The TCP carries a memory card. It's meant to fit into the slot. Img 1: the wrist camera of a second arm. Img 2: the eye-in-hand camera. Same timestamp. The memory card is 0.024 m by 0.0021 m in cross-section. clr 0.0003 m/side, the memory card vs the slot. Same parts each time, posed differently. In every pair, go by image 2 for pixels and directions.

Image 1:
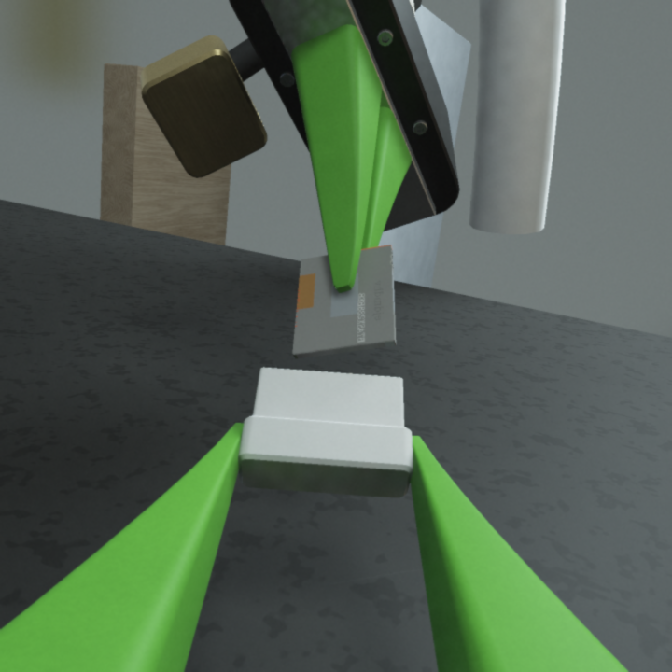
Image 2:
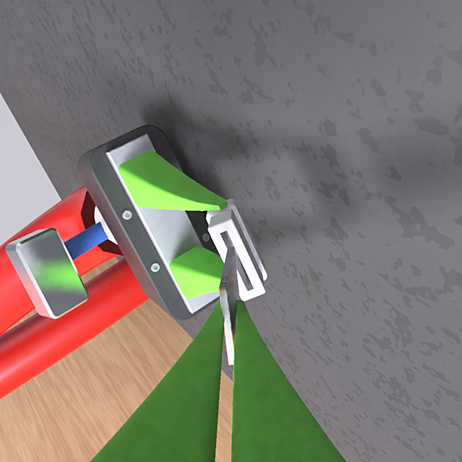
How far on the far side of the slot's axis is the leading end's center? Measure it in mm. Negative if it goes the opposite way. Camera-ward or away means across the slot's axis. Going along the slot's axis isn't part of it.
3.0
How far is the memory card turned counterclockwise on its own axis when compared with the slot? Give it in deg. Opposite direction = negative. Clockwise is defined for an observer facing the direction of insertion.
-17
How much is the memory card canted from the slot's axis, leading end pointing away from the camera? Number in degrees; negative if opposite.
0
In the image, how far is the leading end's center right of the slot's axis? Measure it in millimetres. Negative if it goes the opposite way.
-0.8
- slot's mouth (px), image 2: [237, 261]
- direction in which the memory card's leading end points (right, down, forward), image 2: [0.07, -0.32, 0.95]

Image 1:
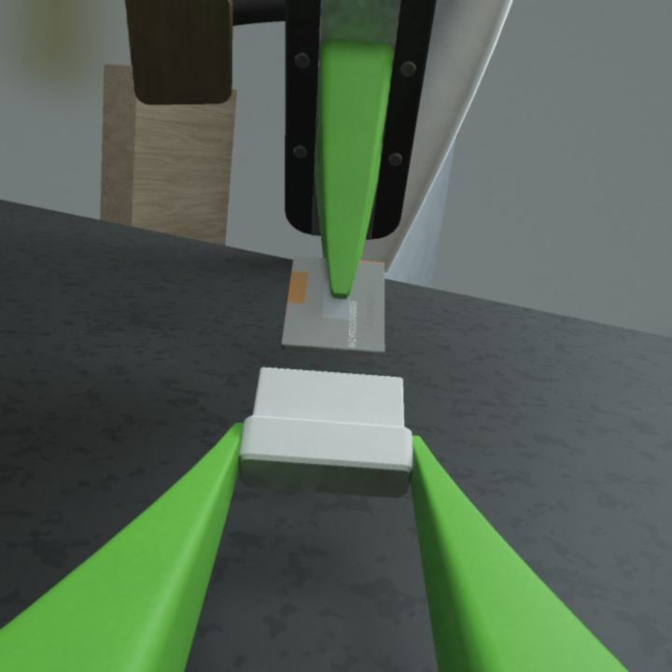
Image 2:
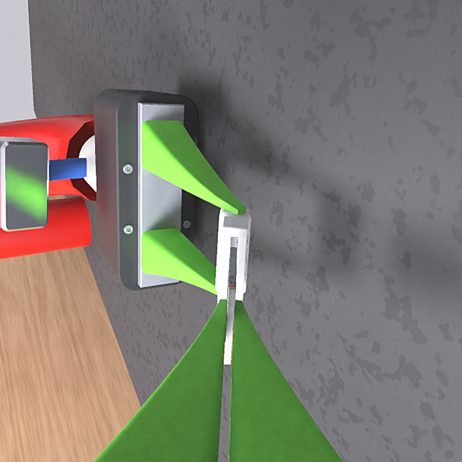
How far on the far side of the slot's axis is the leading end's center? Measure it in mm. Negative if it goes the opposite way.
0.0
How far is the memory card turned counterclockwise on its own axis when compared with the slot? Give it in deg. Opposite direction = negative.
0
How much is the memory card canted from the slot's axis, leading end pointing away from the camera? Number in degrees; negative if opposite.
0
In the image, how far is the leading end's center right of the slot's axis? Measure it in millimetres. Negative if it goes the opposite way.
0.0
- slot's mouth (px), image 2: [232, 268]
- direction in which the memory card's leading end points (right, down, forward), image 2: [0.02, -0.31, 0.95]

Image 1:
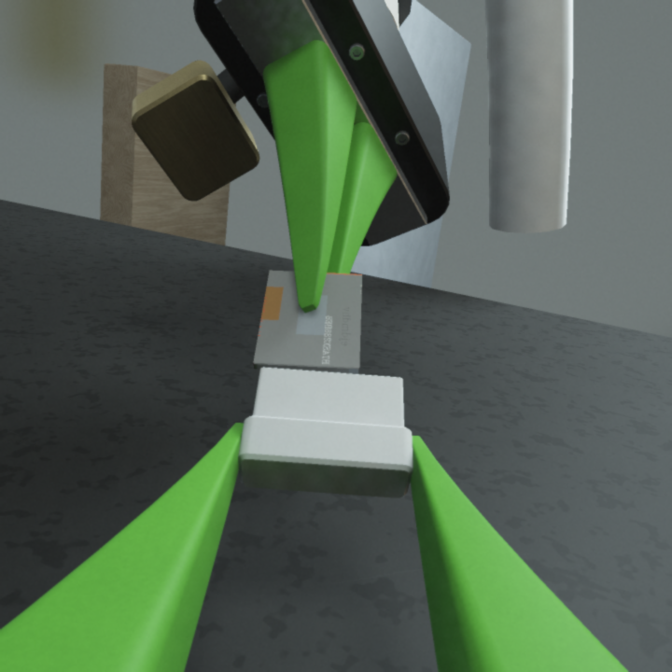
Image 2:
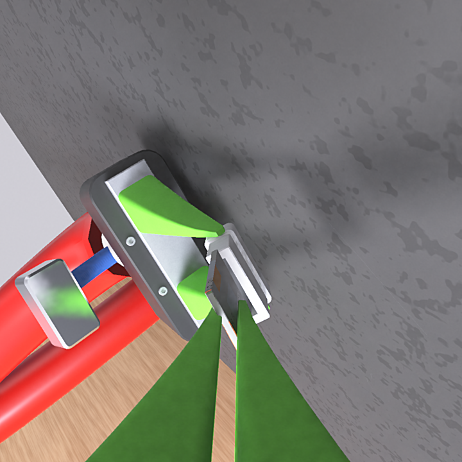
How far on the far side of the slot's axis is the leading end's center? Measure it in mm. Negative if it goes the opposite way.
-4.9
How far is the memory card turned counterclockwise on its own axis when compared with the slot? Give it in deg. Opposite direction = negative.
-2
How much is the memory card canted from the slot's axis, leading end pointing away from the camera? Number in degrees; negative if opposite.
0
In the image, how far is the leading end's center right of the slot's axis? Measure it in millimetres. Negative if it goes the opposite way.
-3.0
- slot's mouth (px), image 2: [238, 288]
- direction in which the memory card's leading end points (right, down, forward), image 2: [0.02, -0.31, 0.95]

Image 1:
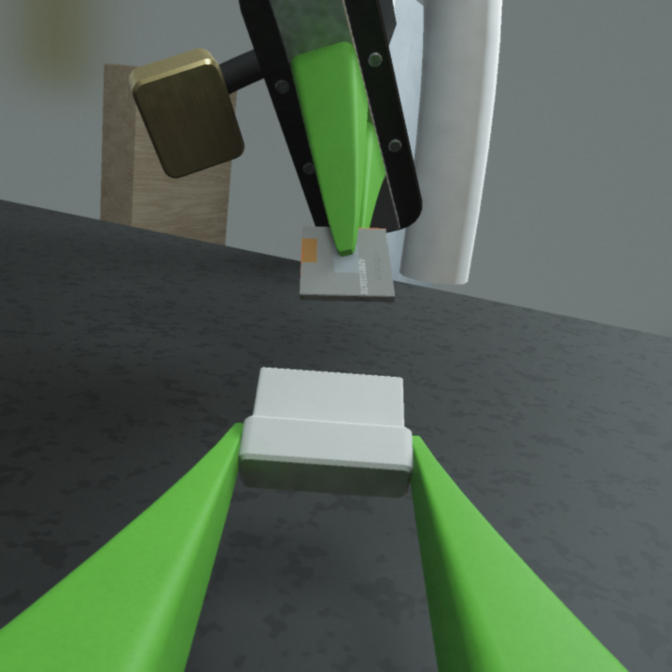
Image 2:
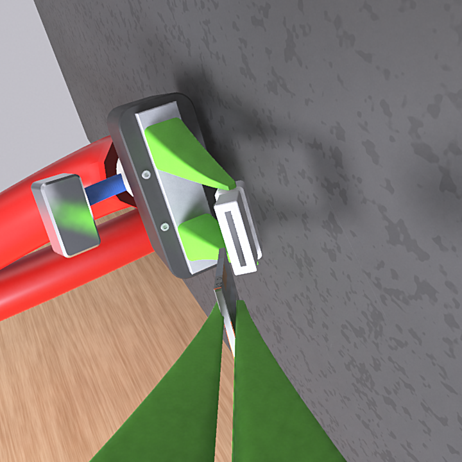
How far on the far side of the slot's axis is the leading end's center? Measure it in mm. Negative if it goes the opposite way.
2.3
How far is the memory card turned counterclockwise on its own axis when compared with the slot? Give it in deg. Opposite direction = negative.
-1
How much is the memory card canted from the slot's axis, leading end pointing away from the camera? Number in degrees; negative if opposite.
6
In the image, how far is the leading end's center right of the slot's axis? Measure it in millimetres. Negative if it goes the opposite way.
1.5
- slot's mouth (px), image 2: [235, 239]
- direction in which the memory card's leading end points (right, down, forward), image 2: [0.02, -0.31, 0.95]
